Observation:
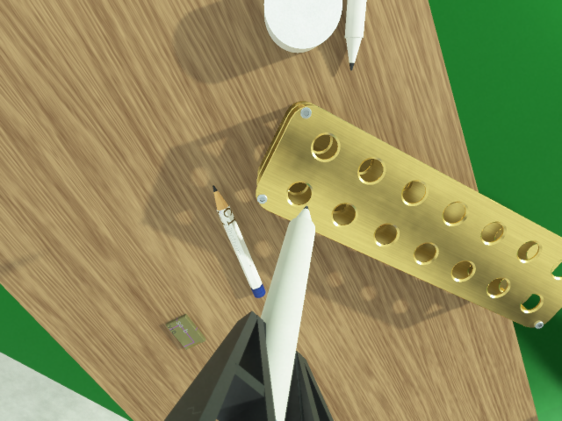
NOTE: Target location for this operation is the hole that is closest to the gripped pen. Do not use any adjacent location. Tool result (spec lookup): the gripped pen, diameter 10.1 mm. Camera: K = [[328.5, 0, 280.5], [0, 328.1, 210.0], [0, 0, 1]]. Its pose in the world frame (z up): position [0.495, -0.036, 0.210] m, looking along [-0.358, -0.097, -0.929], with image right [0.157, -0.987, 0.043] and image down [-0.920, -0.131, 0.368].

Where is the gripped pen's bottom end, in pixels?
(306, 206)
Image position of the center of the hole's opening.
(299, 194)
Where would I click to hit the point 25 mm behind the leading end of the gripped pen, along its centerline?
(298, 241)
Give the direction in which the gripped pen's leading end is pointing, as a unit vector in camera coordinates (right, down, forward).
[0.18, -0.49, 0.85]
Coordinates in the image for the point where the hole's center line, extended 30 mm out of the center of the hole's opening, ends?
(306, 215)
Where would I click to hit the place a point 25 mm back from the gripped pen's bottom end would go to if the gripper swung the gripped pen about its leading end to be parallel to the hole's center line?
(315, 232)
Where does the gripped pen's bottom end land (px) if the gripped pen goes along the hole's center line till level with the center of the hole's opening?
(297, 177)
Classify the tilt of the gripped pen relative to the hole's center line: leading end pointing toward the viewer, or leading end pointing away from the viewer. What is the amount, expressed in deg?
4° toward
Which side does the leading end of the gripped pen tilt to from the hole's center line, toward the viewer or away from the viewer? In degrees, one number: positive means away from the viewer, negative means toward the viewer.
-4
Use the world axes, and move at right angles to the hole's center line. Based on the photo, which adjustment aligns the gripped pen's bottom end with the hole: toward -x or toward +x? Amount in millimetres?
9.2 mm -x
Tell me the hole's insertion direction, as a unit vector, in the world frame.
[0.00, 0.00, -1.00]
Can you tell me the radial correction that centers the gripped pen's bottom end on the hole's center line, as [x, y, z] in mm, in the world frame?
[-9.2, -3.1, 0.0]
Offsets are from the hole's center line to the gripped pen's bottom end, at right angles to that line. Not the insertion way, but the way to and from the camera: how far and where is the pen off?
9.6 mm too close to the camera
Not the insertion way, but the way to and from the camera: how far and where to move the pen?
9.6 mm farther from the camera
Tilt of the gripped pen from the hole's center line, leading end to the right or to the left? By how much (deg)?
15° right
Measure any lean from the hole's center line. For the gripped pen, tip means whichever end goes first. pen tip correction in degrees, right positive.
-15
